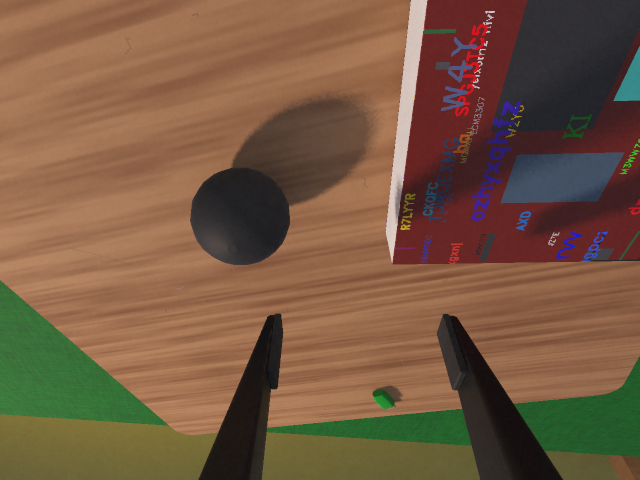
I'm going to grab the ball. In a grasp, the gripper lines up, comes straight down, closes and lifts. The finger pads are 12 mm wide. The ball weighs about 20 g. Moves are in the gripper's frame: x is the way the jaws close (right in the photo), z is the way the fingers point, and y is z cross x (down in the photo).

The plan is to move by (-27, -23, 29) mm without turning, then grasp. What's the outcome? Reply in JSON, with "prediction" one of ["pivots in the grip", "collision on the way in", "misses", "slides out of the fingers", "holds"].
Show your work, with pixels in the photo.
Open fingertips: (217, 228) and (365, 228)
Their height above the table: 25 mm
Way in: a finger hits the ball at (207, 241).
Answer: {"prediction": "collision on the way in"}
